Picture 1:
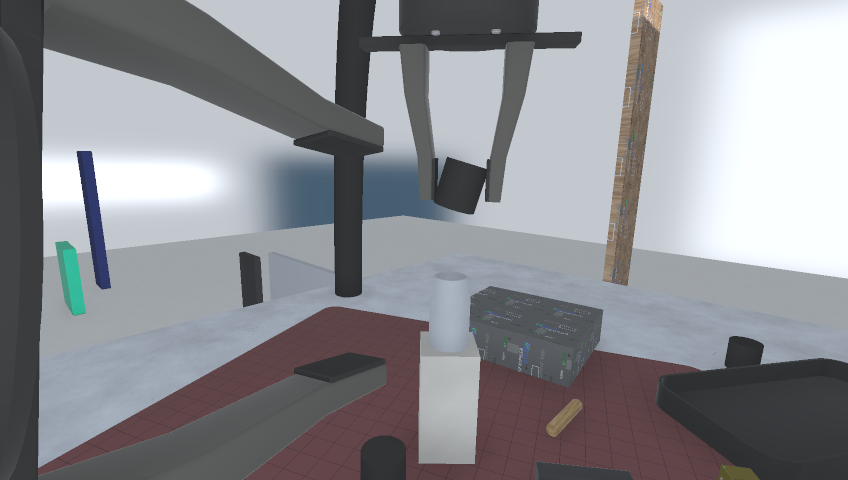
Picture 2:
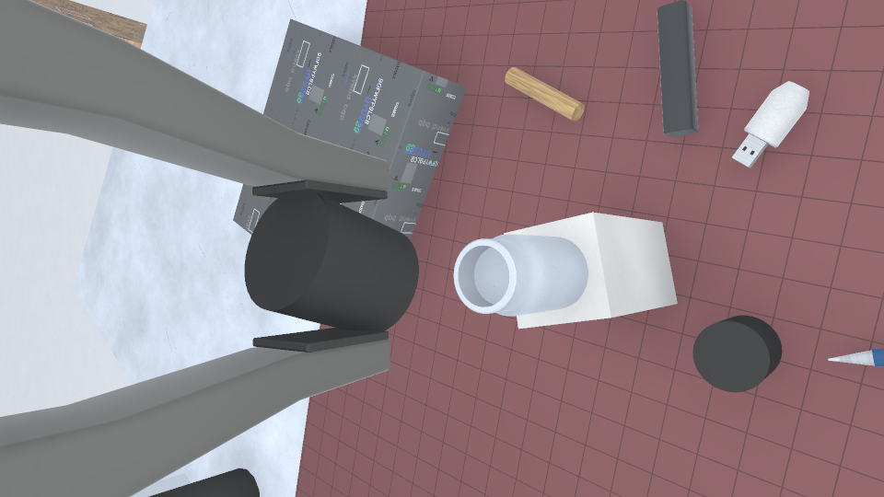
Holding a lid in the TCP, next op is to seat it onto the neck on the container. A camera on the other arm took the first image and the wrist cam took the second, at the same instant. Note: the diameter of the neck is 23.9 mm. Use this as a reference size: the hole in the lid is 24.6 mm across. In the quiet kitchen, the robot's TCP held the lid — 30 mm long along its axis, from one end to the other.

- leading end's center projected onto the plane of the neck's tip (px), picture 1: x=450, y=275
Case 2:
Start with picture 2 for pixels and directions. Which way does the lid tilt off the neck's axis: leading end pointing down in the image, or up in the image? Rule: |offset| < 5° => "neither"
down
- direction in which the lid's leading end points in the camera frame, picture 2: [0.59, 0.28, 0.75]
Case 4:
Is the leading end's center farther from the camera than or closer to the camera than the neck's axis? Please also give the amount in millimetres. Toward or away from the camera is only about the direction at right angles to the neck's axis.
farther, 2.1 mm
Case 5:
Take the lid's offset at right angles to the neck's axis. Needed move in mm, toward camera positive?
2.1 mm
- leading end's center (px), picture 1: x=453, y=207
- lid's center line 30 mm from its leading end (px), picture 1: x=467, y=163
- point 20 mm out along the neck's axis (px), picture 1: x=451, y=247
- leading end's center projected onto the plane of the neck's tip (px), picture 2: x=477, y=276
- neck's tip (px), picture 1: x=450, y=275
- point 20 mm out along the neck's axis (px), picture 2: x=444, y=278
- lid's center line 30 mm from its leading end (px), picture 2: x=285, y=248
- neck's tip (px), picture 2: x=482, y=276
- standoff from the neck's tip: 46.0 mm
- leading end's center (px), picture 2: x=377, y=281
